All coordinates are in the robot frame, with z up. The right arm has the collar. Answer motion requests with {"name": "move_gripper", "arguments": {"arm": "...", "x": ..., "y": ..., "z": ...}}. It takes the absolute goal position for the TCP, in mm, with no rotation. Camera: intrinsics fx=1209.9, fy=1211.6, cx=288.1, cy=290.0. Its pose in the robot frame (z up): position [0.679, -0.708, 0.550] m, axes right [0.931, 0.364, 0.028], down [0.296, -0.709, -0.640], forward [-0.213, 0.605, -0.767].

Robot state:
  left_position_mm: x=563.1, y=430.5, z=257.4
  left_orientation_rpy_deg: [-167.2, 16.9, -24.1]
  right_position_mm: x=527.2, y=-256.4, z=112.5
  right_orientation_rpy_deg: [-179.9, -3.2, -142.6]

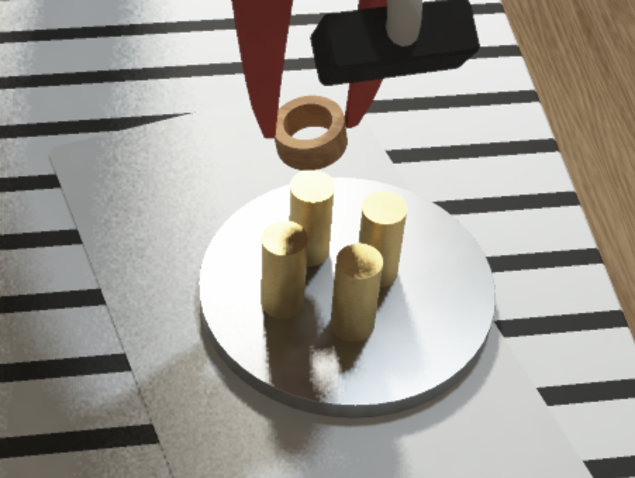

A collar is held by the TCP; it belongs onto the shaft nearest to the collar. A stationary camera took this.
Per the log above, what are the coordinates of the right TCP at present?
x=527.2, y=-256.4, z=112.5
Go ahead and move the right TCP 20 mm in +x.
{"name": "move_gripper", "arguments": {"arm": "right", "x": 547.2, "y": -256.4, "z": 112.5}}
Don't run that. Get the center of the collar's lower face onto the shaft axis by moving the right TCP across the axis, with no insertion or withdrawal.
{"name": "move_gripper", "arguments": {"arm": "right", "x": 527.7, "y": -252.8, "z": 112.5}}
